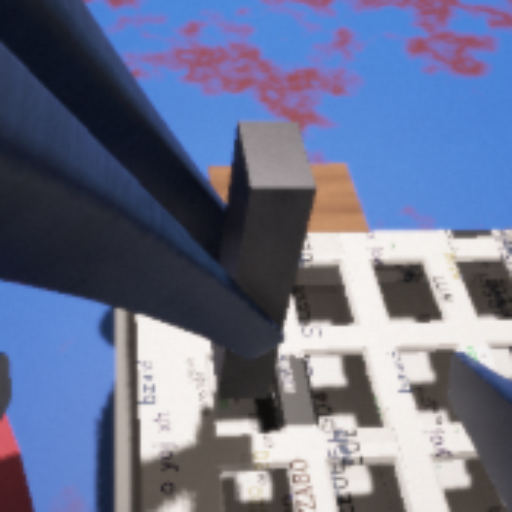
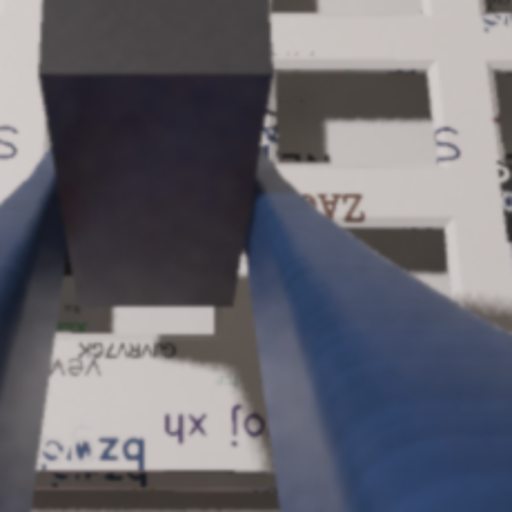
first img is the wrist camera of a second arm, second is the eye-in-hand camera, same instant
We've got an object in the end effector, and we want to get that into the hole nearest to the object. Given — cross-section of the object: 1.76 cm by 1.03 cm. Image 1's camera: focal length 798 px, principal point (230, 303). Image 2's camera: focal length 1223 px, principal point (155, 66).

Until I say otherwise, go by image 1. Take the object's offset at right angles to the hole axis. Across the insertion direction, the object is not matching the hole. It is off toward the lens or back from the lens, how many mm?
Toward the lens, 4.0 mm.
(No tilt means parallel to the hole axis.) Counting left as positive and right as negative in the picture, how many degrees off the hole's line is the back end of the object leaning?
-2°
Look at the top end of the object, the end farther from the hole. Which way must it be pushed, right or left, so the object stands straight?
Left
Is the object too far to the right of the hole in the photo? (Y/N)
N
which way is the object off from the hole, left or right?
left
